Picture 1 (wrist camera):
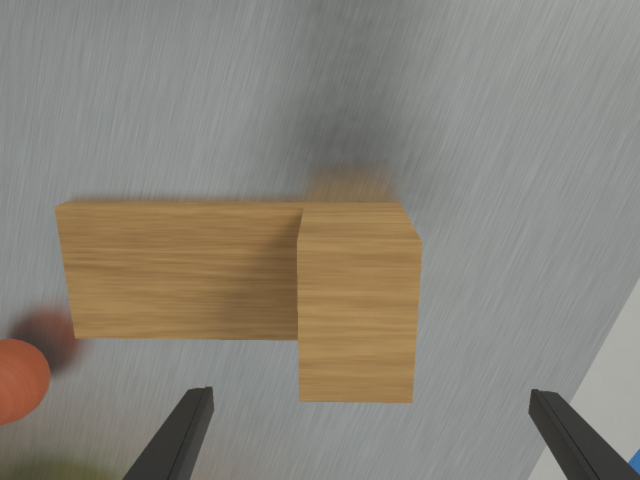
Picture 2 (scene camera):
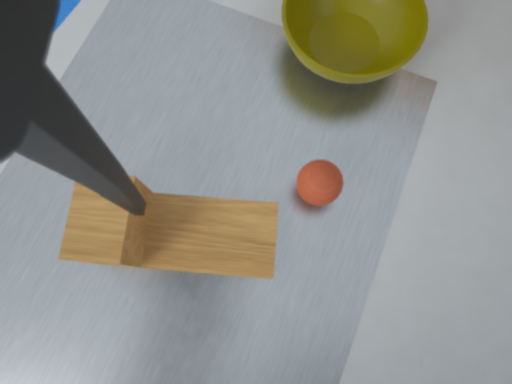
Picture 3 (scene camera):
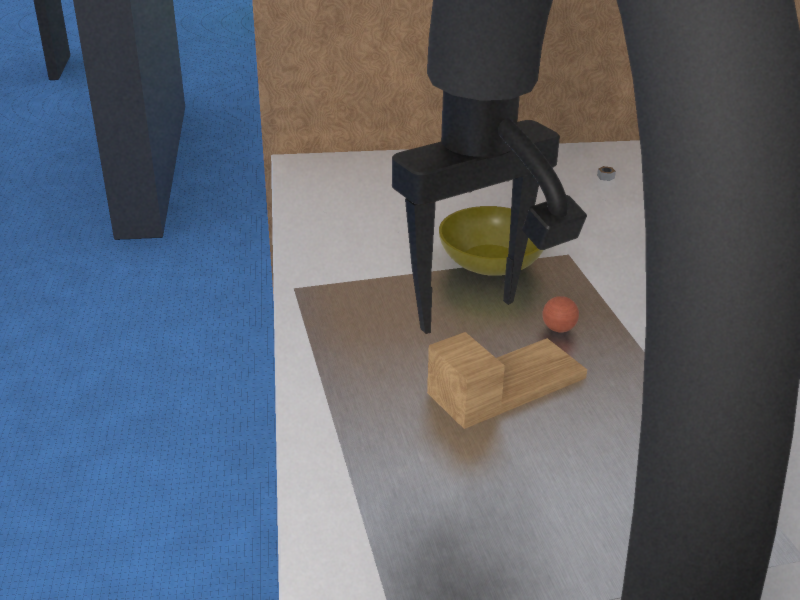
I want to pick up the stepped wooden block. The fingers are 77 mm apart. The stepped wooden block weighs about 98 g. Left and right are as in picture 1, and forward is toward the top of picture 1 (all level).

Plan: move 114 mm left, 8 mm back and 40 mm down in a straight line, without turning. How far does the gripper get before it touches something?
All the way
